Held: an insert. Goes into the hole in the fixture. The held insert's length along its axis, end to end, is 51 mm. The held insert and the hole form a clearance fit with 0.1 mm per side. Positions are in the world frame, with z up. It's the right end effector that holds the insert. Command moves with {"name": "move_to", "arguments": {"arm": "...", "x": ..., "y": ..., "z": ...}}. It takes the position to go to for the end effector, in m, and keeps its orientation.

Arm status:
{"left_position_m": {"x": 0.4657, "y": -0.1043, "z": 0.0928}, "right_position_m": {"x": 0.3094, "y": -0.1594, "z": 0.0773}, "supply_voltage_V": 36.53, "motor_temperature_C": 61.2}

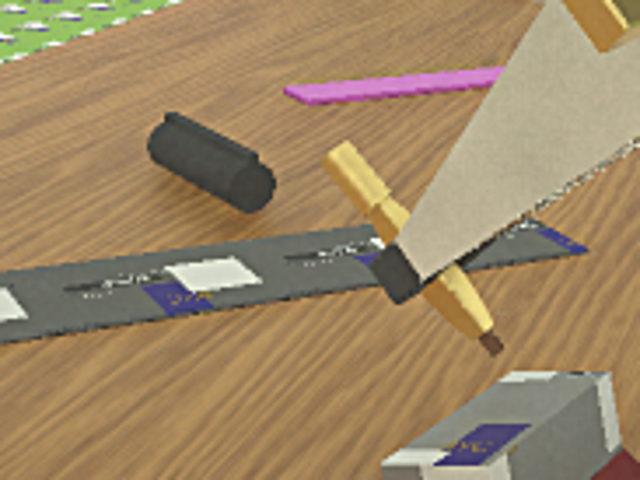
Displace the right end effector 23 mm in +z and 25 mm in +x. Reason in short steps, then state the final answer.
Now at {"x": 0.3094, "y": -0.1594, "z": 0.0773}
Move by {"x": 0.0250, "y": 0.0000, "z": 0.0230}
x: 0.3094 + 0.0250 = 0.3344
y: -0.1594 + 0.0000 = -0.1594
z: 0.0773 + 0.0230 = 0.1003
=> {"name": "move_to", "arguments": {"arm": "right", "x": 0.3344, "y": -0.1594, "z": 0.1003}}

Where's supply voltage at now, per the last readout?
36.53 V
